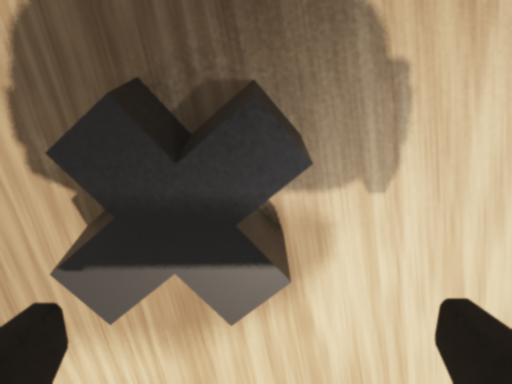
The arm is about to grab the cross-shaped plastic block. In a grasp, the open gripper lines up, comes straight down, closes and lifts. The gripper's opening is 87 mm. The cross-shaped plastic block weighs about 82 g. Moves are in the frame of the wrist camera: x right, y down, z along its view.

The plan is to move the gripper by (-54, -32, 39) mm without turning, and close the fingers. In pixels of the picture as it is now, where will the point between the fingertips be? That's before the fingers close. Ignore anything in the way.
(84, 186)

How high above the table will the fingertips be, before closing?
6 mm

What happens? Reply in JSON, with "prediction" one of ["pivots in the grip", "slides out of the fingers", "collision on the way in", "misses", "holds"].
{"prediction": "collision on the way in"}

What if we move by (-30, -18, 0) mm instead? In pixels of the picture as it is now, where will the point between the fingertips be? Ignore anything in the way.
(123, 247)

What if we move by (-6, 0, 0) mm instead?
(227, 323)
